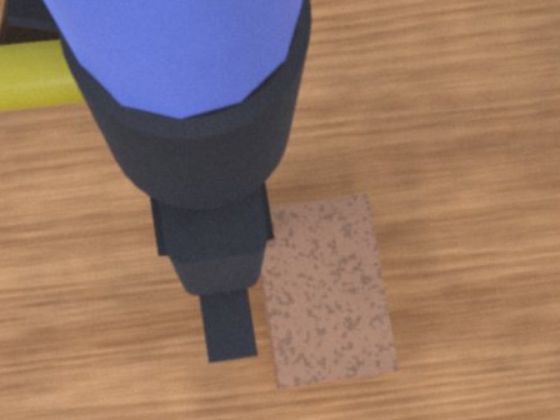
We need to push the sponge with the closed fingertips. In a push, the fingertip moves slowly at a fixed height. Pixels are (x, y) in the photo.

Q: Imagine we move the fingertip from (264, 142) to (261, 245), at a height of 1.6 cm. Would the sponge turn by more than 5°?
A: Yes

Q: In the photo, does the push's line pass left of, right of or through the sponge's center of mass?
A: Left of it

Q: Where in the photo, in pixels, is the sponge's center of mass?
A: (320, 293)

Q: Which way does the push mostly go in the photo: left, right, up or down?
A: down
